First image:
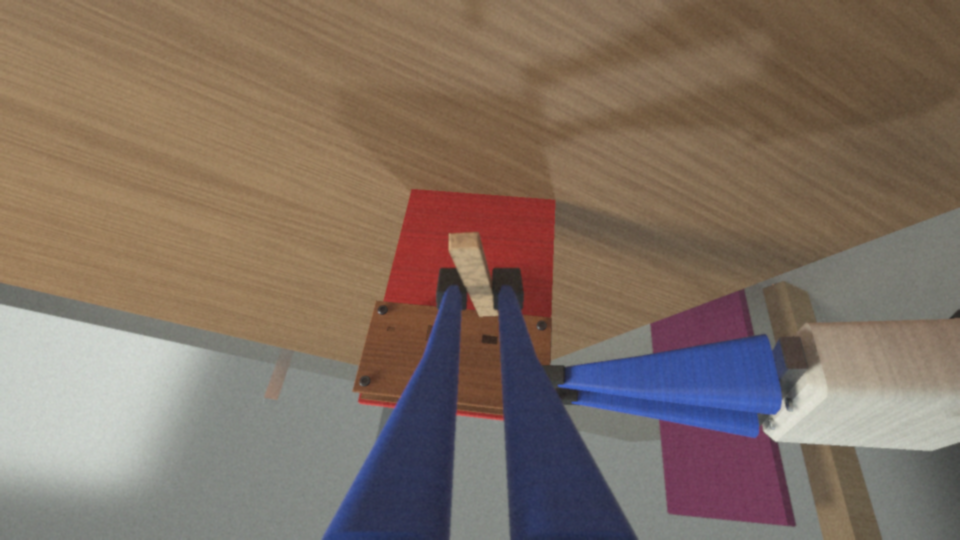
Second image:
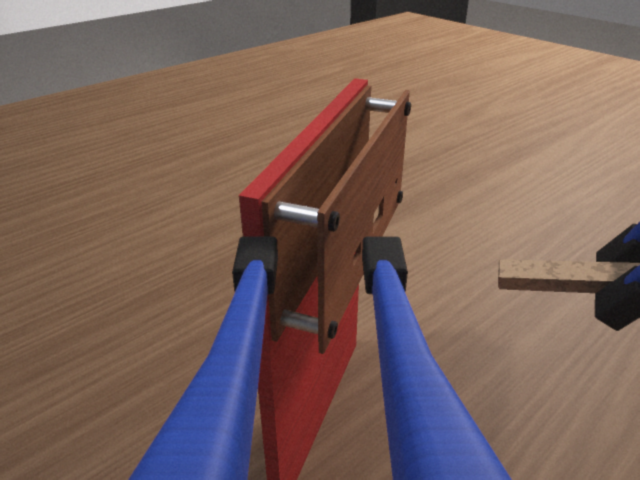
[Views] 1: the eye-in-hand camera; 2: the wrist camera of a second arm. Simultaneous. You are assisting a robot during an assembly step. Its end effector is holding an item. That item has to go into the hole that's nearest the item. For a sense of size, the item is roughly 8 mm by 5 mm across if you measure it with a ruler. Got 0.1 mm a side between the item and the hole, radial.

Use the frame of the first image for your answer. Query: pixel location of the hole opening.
[489, 339]
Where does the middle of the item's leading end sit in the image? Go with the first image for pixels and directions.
[488, 310]
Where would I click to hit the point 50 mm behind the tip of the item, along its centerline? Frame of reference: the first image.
[474, 269]
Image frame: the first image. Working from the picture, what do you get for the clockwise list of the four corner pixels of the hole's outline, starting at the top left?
[482, 333], [498, 335], [497, 344], [481, 343]
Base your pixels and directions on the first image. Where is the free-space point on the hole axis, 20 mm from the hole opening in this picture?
[489, 324]
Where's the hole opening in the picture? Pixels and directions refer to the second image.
[357, 254]
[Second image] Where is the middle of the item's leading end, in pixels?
[498, 274]
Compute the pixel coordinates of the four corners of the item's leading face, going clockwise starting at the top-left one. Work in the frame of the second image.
[498, 261], [498, 271], [497, 287], [497, 277]
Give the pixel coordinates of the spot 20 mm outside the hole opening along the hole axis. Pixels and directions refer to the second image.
[417, 266]
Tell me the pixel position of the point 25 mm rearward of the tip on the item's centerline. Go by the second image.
[589, 277]
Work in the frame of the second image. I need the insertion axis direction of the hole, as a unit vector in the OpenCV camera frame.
[-0.94, -0.19, 0.29]
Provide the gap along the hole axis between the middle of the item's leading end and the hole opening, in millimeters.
44.6 mm
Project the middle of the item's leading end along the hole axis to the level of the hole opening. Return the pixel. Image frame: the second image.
[357, 245]
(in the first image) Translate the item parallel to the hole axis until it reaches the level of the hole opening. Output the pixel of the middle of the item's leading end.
[489, 345]
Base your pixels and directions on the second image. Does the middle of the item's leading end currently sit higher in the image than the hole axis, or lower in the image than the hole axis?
Higher
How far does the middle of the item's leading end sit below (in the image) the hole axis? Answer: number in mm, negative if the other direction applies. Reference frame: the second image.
-2.8
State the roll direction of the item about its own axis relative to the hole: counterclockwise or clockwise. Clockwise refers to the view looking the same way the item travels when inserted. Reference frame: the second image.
Counterclockwise
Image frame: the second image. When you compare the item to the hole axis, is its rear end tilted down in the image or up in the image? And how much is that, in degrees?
Up, 10°
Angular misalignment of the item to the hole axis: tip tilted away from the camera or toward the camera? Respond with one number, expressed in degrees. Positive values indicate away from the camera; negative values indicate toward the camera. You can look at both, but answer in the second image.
2
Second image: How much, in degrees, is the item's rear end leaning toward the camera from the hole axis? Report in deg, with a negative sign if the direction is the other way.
2
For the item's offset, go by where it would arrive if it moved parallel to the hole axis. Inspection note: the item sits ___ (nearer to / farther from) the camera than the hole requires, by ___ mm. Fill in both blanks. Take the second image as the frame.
Nearer to, 2.1 mm
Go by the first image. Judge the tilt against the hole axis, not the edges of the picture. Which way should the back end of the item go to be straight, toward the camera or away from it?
Away from the camera, by 9°.
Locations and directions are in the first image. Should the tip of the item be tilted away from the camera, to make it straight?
No
